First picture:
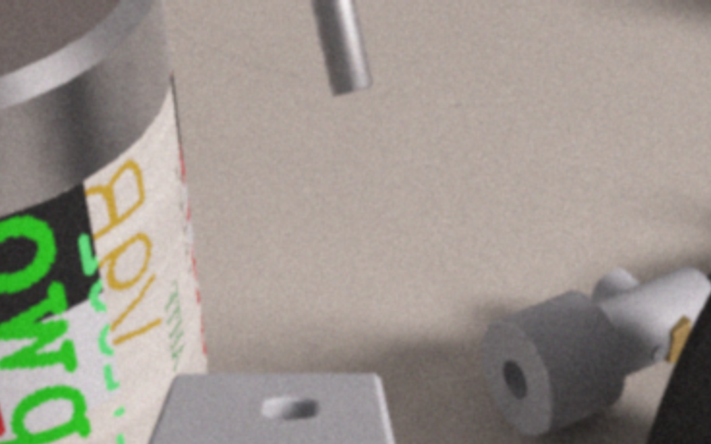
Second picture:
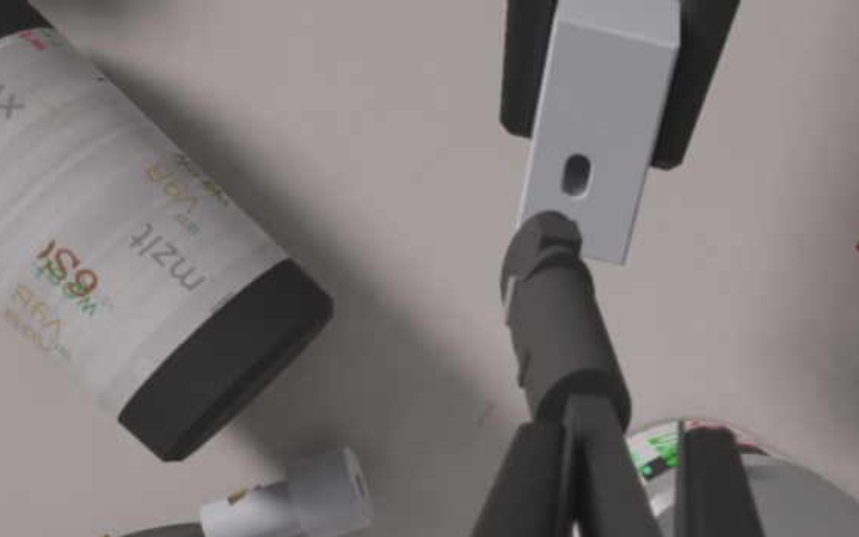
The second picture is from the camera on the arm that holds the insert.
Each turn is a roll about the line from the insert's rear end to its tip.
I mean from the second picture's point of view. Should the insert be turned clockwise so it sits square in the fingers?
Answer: no
